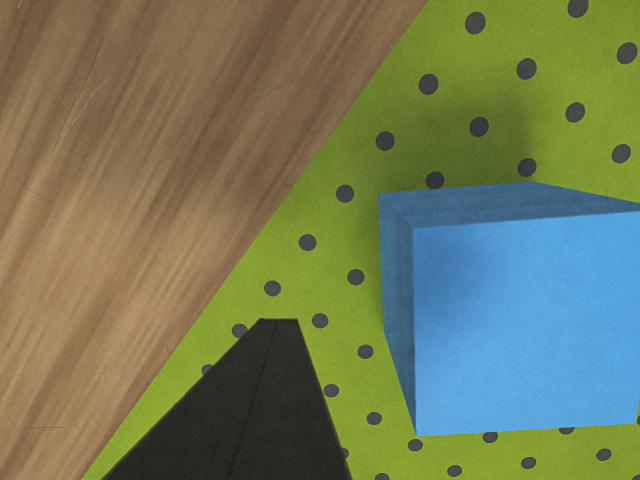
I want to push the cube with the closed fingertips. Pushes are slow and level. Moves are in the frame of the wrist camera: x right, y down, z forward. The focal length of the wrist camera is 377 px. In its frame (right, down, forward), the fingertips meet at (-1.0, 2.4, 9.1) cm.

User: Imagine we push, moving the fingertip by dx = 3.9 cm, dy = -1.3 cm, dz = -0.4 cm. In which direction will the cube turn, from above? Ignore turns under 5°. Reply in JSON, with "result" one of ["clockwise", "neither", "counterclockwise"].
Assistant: {"result": "clockwise"}

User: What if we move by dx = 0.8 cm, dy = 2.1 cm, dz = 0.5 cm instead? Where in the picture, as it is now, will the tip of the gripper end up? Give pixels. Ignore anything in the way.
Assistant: (311, 418)

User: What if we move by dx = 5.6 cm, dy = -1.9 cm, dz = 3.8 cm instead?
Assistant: (457, 256)
